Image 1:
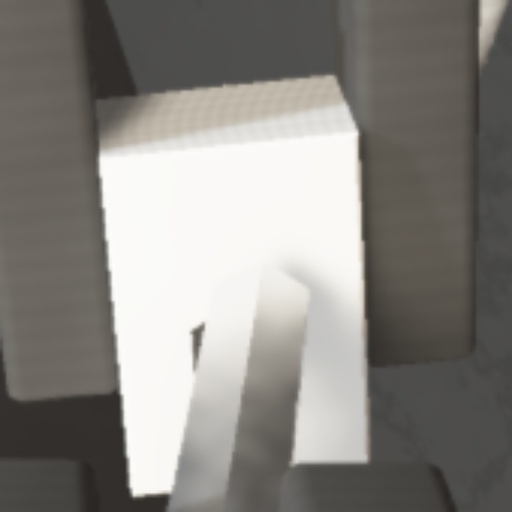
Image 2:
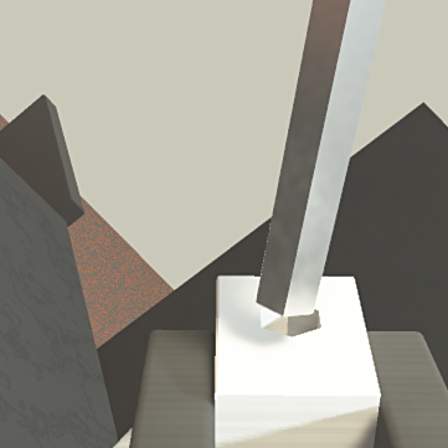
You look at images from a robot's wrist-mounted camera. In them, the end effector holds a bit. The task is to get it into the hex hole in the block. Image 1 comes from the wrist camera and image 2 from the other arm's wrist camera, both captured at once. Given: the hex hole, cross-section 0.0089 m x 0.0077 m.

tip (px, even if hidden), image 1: (260, 309)
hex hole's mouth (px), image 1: (242, 352)
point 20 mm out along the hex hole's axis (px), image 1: (263, 460)
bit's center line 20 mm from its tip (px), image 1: (243, 420)
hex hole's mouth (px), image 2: (290, 318)
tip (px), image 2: (284, 302)
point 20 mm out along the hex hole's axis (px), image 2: (298, 171)
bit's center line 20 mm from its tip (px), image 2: (318, 144)
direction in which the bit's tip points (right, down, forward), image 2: [-0.16, 0.79, 0.59]
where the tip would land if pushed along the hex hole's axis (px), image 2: (282, 341)
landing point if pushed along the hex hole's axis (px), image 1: (254, 283)
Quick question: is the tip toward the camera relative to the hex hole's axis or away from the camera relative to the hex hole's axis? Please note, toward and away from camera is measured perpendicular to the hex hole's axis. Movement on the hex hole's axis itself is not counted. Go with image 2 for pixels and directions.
toward
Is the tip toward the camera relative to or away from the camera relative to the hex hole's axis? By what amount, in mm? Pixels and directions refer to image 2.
5.6 mm toward
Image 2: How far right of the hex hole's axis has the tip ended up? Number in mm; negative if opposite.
-0.8
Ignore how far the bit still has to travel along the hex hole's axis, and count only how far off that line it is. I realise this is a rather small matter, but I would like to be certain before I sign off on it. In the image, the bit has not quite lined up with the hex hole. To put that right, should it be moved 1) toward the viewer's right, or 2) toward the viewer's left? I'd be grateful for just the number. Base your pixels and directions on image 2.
1
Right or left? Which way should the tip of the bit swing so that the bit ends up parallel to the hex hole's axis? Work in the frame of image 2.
right
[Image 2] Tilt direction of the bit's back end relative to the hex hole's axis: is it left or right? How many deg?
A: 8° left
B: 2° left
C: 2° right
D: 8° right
D
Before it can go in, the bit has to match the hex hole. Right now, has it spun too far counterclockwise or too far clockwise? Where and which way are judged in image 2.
clockwise
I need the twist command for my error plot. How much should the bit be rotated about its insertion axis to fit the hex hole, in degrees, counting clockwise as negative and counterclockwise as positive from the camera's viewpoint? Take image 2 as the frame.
7°
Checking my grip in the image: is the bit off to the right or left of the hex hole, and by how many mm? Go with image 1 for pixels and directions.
Right, 2.0 mm
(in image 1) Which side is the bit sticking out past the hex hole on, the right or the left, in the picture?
right
